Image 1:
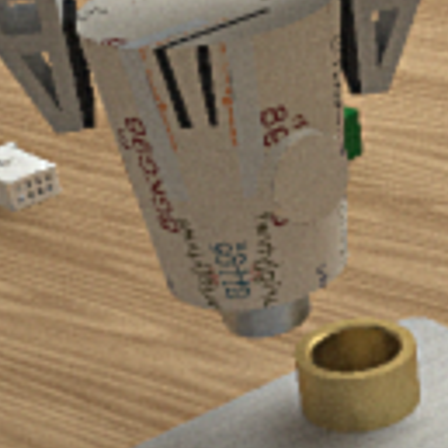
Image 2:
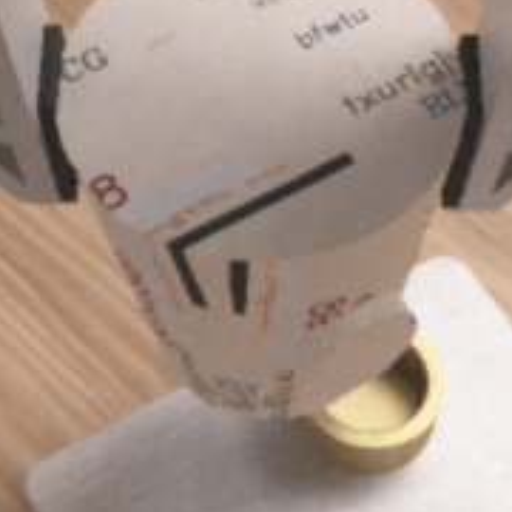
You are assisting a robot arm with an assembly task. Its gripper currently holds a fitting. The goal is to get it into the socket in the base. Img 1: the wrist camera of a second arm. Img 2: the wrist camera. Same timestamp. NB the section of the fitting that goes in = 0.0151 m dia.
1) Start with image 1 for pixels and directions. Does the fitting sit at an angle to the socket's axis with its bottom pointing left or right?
right

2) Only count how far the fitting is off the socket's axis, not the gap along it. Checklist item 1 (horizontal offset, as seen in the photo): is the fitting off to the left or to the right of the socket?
Left

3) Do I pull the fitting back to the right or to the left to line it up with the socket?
right
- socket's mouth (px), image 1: (355, 347)
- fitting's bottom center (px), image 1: (267, 316)
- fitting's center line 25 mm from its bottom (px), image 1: (241, 181)
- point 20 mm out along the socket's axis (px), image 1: (342, 243)
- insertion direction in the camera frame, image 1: [0.06, 0.84, 0.54]
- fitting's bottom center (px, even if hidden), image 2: (273, 348)
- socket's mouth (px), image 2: (371, 379)
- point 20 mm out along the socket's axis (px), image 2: (384, 309)
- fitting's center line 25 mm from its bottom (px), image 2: (268, 249)
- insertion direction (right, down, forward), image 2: [-0.04, 0.42, 0.90]
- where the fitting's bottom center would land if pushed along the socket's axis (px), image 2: (272, 375)
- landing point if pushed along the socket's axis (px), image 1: (273, 358)
